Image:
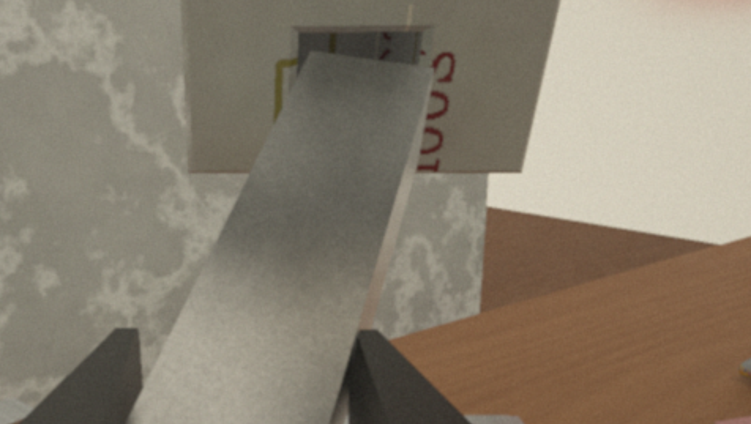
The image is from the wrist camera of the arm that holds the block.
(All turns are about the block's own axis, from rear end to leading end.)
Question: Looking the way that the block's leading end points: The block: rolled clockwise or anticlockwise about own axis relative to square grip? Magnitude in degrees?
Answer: Anticlockwise, 3°
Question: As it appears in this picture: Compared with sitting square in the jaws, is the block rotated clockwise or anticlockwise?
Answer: Anticlockwise
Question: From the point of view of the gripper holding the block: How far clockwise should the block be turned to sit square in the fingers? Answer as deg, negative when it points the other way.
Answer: 3
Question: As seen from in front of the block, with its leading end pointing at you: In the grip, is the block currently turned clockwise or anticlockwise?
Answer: Clockwise
